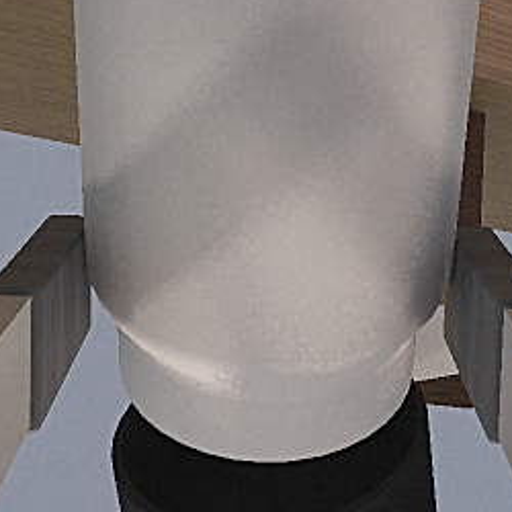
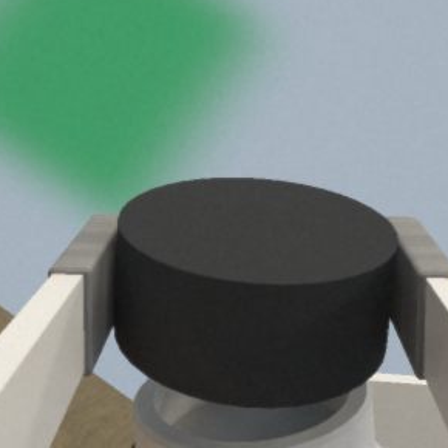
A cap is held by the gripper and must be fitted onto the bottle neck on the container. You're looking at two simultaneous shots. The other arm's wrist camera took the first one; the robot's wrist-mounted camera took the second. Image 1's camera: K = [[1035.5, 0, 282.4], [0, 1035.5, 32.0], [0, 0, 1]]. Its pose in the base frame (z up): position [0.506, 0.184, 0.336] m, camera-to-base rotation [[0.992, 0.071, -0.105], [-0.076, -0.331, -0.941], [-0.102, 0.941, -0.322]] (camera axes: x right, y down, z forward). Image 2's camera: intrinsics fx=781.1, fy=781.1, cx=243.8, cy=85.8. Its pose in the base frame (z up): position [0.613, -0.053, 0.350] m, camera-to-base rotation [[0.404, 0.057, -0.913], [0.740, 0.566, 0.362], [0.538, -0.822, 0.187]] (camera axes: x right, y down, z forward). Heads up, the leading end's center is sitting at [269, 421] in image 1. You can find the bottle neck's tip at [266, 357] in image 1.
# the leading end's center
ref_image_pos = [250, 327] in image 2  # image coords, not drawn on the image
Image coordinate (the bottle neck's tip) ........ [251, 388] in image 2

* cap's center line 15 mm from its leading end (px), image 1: [280, 505]
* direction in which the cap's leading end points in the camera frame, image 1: [-0.11, -0.96, -0.27]
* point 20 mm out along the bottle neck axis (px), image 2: [243, 277]
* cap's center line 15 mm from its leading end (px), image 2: [256, 246]
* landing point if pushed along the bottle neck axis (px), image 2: [254, 389]
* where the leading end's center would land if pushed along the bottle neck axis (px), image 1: [271, 359]
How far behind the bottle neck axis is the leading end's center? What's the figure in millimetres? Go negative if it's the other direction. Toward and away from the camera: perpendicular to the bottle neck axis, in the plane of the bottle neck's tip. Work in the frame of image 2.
-0.6
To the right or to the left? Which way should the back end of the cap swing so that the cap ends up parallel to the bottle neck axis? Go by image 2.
left
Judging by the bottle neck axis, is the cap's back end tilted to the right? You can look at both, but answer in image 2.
yes
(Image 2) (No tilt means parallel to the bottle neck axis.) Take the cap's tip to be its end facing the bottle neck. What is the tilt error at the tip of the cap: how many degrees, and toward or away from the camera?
6° away from the camera
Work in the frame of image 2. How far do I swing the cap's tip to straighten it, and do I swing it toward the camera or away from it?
6°, toward the camera
